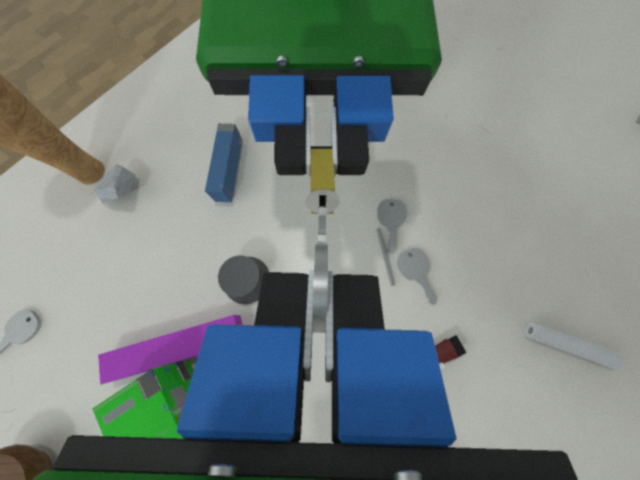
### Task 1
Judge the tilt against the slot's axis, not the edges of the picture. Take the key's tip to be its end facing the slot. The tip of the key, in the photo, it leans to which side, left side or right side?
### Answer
right

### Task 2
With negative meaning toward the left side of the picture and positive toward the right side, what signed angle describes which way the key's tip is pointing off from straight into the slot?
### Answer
+2°

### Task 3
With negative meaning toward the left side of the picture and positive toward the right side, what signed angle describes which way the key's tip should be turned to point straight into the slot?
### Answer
-2°

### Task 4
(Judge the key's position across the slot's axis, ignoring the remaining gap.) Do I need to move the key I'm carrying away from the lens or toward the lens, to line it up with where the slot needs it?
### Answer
I need to move it away from the lens.

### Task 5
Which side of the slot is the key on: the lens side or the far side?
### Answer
the lens side

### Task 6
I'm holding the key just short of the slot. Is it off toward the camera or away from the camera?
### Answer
It's off toward the camera.

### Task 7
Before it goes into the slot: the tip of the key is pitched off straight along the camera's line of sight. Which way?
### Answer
Away from the lens

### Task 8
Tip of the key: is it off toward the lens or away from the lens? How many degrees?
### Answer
Away from the lens, 6°
